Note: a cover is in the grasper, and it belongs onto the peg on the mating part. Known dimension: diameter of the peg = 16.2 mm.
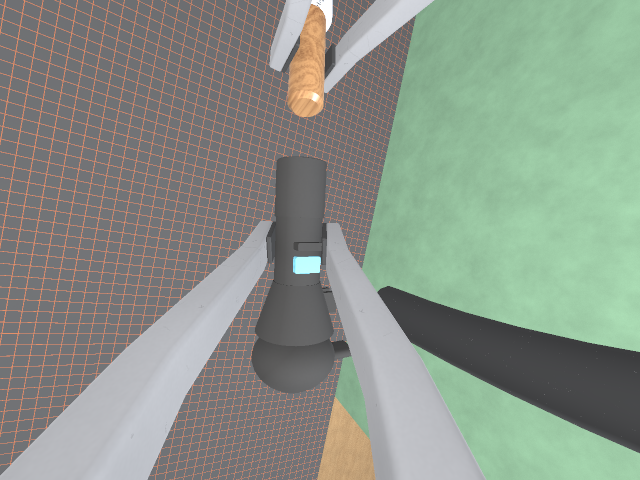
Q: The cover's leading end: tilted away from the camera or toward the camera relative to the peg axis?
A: toward
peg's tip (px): (305, 108)
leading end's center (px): (301, 162)
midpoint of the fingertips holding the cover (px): (299, 234)
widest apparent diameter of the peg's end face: 27 px
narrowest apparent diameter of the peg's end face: 19 px
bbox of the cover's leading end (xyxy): [276, 156, 326, 167]
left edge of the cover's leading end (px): (276, 160)
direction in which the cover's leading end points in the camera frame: [0.05, -1.00, -0.07]
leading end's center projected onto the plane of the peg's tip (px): (304, 105)
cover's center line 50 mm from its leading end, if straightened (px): (296, 283)
